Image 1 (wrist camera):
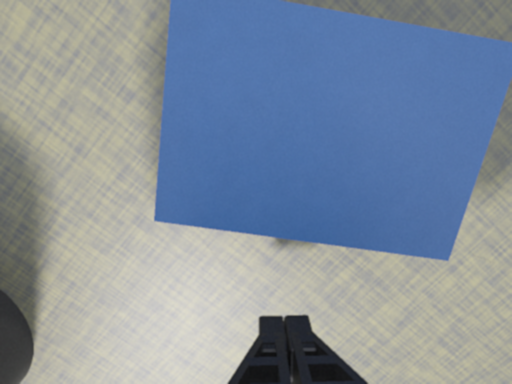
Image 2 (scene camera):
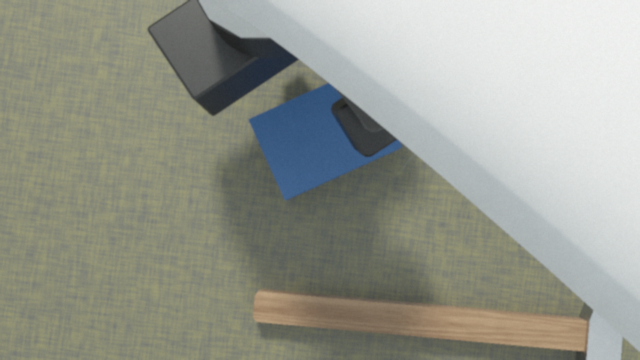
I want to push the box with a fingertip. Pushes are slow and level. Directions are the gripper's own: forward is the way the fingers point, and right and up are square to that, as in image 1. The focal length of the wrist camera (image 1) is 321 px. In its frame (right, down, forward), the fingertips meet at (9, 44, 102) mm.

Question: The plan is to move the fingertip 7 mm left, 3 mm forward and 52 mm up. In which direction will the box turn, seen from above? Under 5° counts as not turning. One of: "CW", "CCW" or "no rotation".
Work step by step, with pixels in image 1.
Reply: The push goes from (283, 330) to (258, 170).
In image 1, it goes mostly up.
The center of mass is at (314, 132). Projected to the push's height, it's at (323, 136).
The push's line passes left of the center of mass.
Pushing up, left of the center of mass, turns it clockwise.
Answer: CW

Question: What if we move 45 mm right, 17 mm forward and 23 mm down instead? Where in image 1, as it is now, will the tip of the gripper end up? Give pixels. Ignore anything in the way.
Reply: (390, 343)
